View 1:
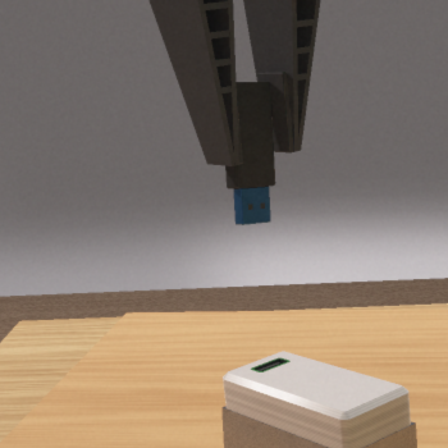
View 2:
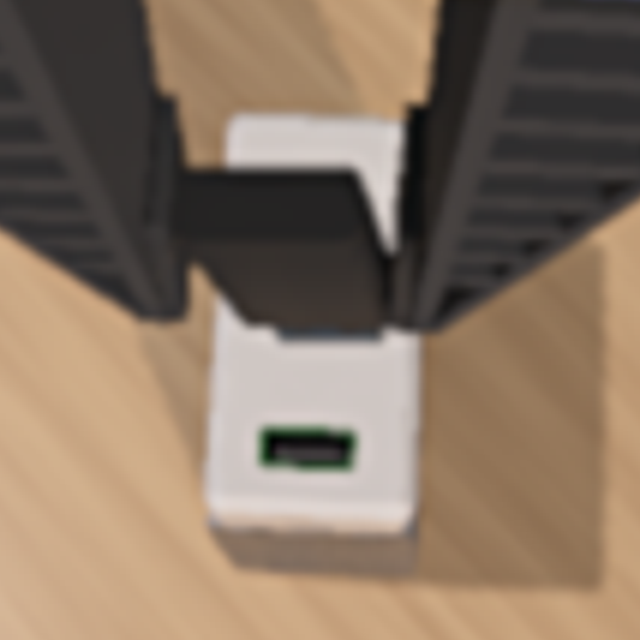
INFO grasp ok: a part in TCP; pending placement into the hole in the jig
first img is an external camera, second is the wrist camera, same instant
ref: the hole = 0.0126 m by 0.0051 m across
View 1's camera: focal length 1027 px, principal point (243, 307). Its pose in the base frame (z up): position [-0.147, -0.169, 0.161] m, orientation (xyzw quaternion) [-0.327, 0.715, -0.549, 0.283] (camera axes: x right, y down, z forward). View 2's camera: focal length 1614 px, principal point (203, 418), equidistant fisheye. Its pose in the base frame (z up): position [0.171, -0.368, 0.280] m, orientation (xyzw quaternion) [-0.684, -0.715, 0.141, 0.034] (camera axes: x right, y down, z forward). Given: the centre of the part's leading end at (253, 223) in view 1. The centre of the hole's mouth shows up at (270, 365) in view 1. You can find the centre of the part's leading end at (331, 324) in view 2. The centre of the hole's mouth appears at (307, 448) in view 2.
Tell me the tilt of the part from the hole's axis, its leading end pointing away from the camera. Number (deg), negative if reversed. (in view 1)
-8
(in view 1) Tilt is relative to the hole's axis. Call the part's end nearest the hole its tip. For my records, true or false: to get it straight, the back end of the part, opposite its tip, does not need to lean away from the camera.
True
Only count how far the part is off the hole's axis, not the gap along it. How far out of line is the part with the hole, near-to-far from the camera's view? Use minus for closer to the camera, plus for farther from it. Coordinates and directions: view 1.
-3.6 mm
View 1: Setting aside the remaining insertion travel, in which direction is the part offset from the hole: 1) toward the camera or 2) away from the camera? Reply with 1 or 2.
1
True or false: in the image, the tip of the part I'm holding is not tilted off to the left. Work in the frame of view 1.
False
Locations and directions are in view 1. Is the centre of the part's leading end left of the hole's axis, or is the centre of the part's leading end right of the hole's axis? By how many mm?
left, 0.8 mm
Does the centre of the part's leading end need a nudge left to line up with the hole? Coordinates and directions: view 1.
no
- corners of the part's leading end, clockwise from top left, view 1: (234, 224), (262, 221), (271, 222), (243, 225)
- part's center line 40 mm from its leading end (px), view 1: (246, 101)
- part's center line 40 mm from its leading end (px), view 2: (276, 221)
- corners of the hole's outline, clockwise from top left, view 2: (264, 428), (352, 432), (350, 467), (262, 463)
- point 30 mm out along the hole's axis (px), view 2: (306, 393)
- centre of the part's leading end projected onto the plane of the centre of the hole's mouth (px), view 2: (328, 433)
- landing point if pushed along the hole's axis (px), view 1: (268, 368)
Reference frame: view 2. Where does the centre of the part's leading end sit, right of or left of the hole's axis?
right
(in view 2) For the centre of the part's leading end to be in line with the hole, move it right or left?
left
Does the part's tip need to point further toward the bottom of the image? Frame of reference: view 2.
Yes
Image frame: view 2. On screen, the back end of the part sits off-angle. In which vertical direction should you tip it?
Up
